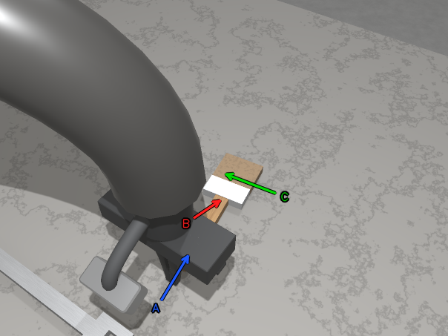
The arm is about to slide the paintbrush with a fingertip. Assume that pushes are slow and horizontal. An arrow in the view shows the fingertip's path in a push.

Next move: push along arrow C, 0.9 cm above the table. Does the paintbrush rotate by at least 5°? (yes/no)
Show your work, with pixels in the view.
The push goes from [275, 193] to [226, 174].
In the view, it goes mostly left.
The center of mass is at [222, 198].
The push's line passes above the center of mass.
Pushing left, above the center of mass, turns it counterclockwise.
Answer: yes
